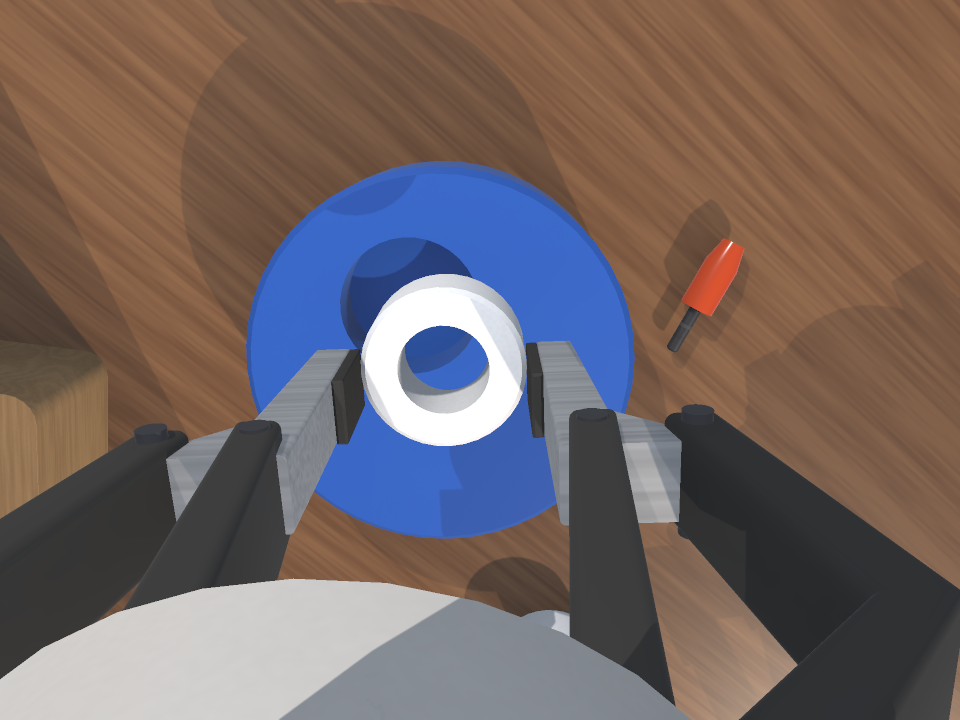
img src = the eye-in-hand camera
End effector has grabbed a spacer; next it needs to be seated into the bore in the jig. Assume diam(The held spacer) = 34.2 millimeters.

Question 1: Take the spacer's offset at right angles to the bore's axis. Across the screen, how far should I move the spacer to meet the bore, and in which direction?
11 mm to the left
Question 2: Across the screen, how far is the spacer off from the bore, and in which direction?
11 mm to the right
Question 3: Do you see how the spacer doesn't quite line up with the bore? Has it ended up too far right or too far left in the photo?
It's ended up too far right.
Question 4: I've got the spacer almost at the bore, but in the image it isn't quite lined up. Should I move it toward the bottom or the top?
top
